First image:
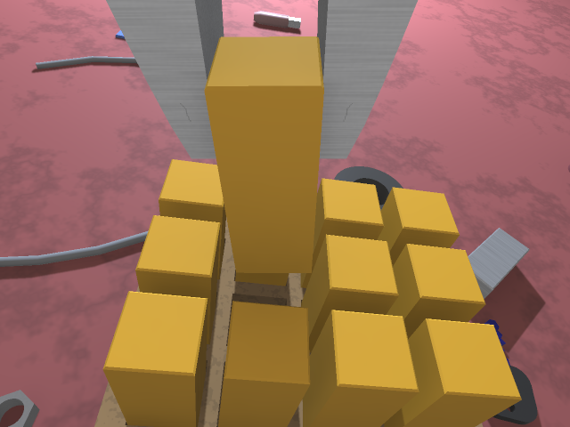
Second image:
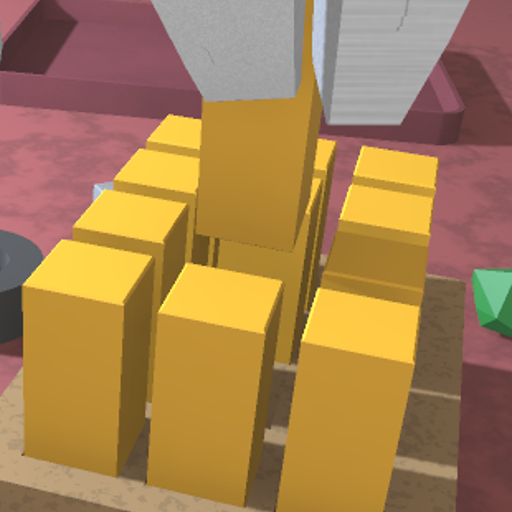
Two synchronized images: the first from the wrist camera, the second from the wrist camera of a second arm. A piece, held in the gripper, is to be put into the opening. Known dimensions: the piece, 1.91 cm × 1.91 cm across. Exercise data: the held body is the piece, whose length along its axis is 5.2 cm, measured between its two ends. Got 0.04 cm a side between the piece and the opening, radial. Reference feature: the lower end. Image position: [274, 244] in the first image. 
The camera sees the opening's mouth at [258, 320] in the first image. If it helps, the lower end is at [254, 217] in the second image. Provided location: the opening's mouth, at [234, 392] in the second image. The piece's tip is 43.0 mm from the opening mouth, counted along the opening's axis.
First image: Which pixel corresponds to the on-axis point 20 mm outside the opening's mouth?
[264, 290]

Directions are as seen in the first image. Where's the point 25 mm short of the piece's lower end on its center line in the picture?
[271, 175]

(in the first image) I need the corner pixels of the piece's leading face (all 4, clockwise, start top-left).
[244, 219], [307, 219], [309, 272], [238, 272]

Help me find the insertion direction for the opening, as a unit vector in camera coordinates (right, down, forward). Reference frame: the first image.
[-0.15, 0.68, 0.72]

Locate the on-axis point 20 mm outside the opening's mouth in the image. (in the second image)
[243, 315]

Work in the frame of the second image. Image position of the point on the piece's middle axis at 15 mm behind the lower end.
[260, 153]

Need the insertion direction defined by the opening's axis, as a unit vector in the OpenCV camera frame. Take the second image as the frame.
[-0.07, 0.88, 0.48]

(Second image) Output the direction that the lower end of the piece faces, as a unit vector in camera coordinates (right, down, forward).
[-0.04, 0.79, 0.61]

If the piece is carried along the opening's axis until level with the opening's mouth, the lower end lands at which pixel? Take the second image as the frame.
[234, 392]

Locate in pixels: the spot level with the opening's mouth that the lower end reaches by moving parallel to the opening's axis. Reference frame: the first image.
[258, 320]

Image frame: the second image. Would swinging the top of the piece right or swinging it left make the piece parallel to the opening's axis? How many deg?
0.9° right

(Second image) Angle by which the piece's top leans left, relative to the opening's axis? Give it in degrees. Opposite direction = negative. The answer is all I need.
0.9

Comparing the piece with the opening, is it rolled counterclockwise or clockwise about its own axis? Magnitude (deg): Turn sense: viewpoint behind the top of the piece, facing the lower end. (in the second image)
0.0°

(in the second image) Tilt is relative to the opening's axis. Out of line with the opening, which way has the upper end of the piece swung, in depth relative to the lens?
Toward the lens

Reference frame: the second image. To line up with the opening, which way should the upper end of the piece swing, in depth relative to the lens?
Away from the lens
